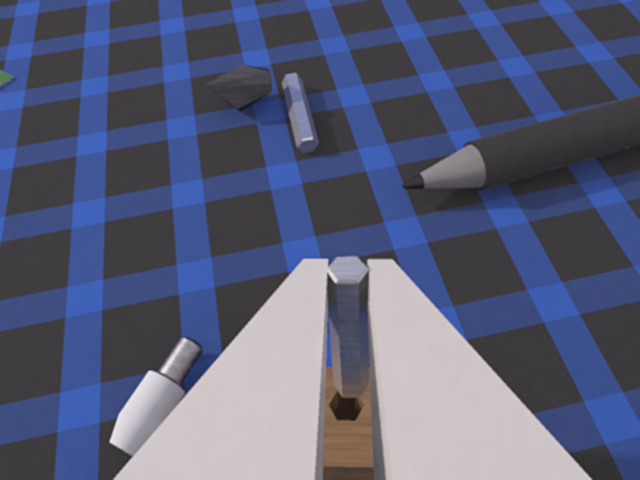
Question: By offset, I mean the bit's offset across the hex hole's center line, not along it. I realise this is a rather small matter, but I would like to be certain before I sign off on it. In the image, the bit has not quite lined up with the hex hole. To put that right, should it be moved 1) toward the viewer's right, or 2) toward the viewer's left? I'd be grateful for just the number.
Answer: 2

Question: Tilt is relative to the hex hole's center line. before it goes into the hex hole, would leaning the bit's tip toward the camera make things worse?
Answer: yes

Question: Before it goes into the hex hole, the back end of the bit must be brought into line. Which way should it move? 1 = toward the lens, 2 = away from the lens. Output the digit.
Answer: 1

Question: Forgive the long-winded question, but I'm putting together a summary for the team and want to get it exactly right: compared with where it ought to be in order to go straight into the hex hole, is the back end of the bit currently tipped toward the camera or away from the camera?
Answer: Away

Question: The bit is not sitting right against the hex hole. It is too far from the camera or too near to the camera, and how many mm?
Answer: Too far from the camera, by 2.1 mm.

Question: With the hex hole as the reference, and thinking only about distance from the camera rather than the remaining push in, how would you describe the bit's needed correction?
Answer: Closer to the camera
